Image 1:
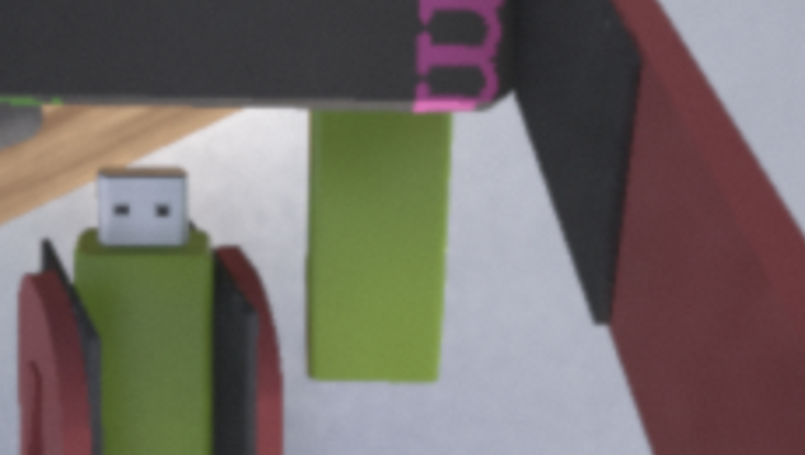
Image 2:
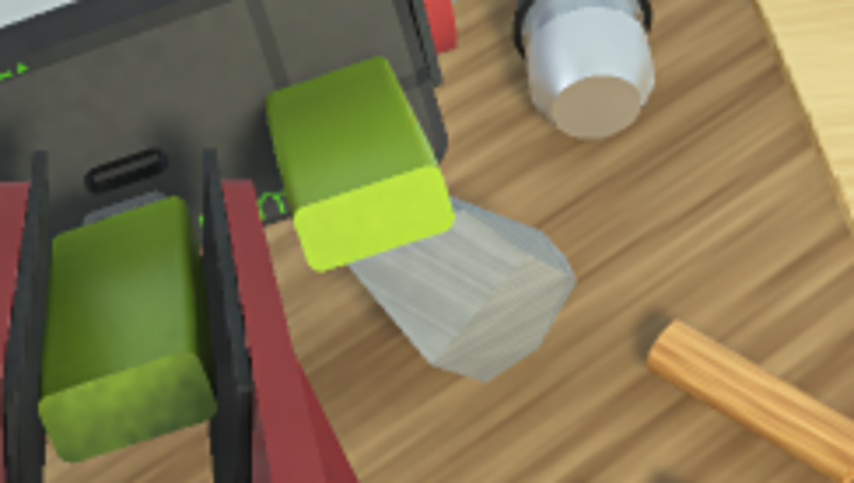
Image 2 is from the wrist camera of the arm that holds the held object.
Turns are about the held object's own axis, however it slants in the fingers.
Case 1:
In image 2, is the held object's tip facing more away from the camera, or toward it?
Away
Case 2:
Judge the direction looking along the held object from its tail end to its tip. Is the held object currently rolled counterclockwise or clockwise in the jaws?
Counterclockwise
